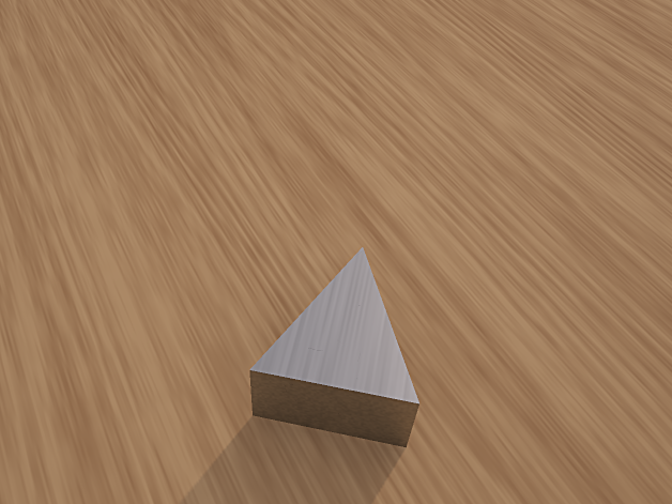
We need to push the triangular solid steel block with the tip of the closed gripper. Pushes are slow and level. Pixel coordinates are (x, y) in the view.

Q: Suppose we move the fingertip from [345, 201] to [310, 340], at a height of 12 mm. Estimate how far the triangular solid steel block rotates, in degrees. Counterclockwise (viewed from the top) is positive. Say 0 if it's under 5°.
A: 0
